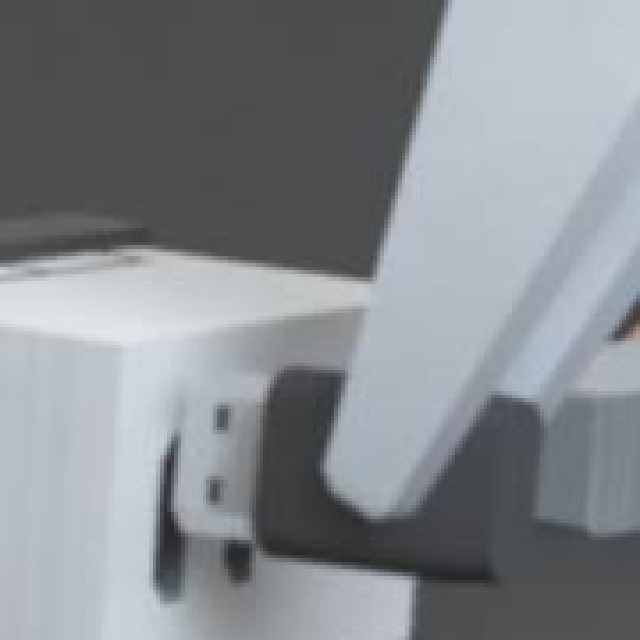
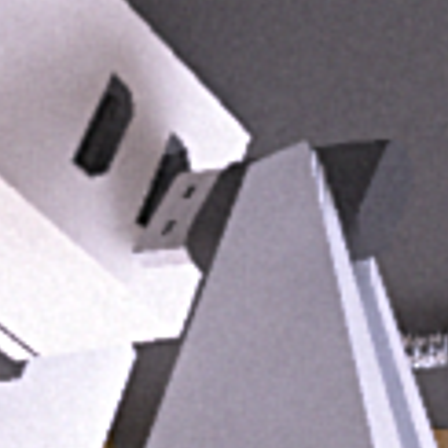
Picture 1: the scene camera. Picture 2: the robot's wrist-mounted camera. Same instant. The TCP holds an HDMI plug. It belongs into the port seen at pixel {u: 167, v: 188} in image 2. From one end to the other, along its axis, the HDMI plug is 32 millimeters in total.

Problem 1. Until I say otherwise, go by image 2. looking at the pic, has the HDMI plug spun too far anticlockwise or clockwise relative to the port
clockwise
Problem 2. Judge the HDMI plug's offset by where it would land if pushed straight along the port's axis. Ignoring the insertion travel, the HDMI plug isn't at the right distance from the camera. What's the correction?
Move it farther from the camera.
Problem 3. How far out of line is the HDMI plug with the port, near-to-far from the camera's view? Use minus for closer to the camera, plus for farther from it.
-4 mm
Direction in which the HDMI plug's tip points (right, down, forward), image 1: [-0.85, -0.11, 0.52]
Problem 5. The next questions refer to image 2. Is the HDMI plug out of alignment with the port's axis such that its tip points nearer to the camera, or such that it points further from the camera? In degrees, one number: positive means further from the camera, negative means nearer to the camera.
-0.7
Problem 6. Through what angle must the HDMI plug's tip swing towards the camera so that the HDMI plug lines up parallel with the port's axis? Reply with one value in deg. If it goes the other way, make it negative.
-0.7
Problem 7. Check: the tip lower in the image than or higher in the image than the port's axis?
Lower
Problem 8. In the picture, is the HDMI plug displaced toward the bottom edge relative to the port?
Yes
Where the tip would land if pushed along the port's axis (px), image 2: (153, 227)
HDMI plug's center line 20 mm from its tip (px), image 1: (389, 475)
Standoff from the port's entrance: 2 mm
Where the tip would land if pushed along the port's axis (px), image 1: (175, 447)
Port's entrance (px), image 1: (172, 518)
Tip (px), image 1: (191, 449)
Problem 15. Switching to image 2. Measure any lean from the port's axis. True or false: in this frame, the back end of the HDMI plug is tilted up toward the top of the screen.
False
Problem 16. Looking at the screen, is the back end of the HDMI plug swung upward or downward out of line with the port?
downward
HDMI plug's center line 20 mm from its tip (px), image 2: (293, 208)
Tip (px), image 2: (163, 225)
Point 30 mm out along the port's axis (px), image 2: (359, 134)
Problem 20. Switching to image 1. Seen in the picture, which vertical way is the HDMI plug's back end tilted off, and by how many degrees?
Up, 1.9°
